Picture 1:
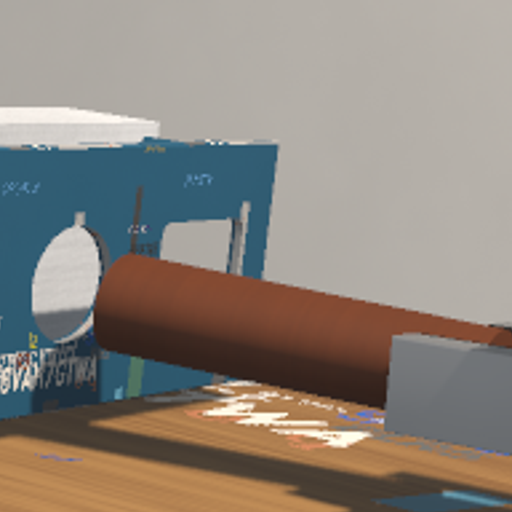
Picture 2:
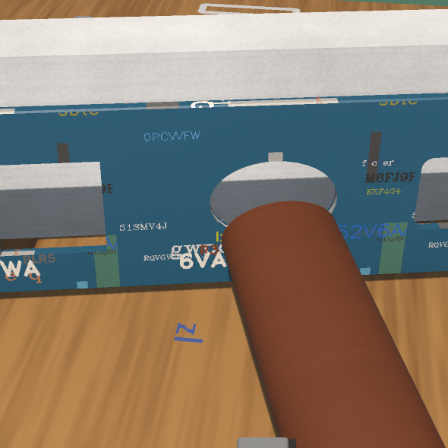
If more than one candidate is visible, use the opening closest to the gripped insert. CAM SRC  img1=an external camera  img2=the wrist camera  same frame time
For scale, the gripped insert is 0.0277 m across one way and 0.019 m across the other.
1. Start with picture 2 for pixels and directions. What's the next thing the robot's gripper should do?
Swing the gripped insert's tail end 6 deg left and 3 deg to the near side, pivoting on its tip. Shift the gripped insert 1.7 mm to the near side. Then guide it straight in.

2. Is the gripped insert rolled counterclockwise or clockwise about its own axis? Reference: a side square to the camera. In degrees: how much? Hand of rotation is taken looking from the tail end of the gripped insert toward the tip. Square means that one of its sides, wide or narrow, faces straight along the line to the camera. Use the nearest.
19 deg clockwise

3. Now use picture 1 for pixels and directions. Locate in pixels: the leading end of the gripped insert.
(121, 302)

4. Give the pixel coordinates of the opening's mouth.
(72, 283)

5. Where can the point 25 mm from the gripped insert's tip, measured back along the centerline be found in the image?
(241, 327)

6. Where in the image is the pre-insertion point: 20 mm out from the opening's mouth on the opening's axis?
(163, 300)

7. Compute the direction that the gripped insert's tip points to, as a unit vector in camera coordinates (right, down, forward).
[-0.93, -0.17, 0.32]

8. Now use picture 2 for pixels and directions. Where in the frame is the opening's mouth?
(273, 201)

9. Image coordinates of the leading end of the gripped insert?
(279, 234)

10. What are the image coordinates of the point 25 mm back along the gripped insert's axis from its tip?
(307, 306)

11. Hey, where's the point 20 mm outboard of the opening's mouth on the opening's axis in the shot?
(285, 250)

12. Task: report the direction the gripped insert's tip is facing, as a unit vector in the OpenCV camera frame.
[-0.19, -0.56, 0.81]

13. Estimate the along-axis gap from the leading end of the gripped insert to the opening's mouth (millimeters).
11.2

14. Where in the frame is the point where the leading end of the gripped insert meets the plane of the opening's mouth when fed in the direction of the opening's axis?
(273, 207)

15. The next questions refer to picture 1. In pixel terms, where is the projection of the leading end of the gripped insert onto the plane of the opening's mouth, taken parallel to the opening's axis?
(70, 293)

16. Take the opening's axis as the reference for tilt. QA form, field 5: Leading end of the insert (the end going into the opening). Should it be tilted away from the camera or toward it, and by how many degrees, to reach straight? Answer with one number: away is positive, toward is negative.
6°

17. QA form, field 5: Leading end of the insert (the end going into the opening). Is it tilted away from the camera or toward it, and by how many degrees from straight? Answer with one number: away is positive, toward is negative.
-6°
